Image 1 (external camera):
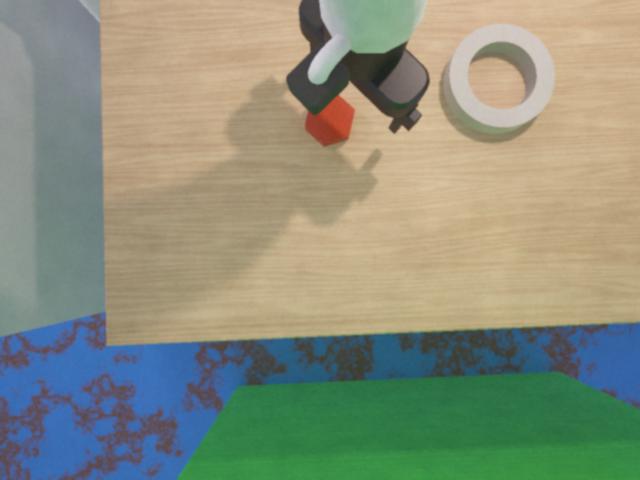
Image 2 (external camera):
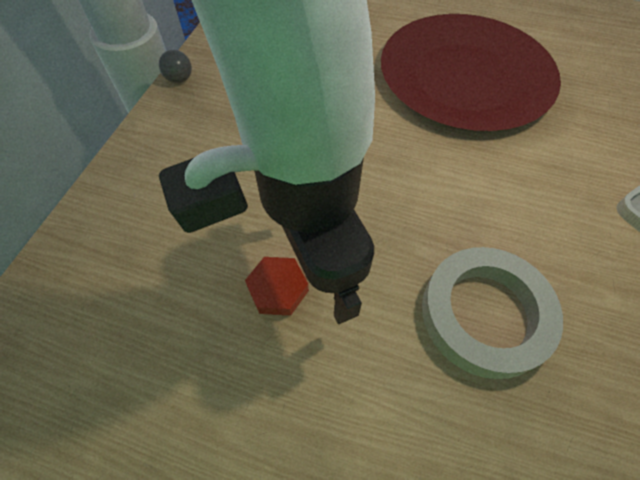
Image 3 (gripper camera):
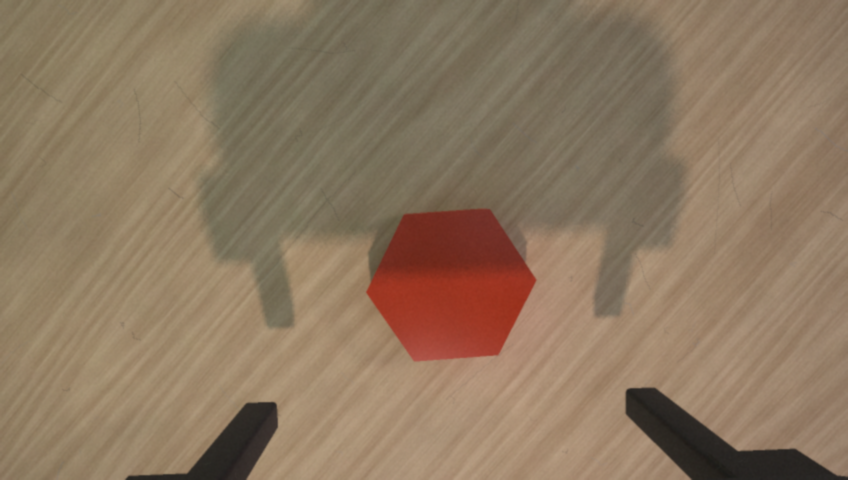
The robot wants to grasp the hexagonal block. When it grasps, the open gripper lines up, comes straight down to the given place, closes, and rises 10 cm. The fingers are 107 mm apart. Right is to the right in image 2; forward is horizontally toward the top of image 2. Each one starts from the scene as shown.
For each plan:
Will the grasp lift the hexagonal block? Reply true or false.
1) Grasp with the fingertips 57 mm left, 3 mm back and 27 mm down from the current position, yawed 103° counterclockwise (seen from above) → false
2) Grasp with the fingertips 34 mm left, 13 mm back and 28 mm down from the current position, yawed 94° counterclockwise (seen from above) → true
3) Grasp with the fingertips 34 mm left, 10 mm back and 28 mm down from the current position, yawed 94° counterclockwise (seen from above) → true
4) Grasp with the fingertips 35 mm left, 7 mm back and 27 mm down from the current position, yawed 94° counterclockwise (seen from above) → true
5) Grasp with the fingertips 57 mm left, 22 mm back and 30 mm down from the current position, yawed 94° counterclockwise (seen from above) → true
